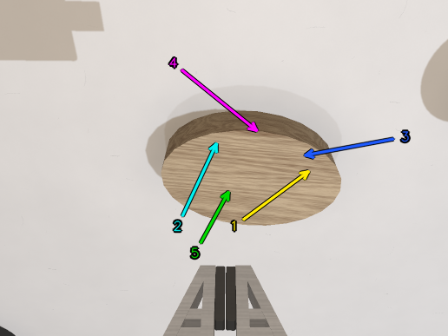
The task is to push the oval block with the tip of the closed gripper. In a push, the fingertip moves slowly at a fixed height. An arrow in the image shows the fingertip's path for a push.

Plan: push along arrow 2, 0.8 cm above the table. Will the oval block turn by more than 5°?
Yes.
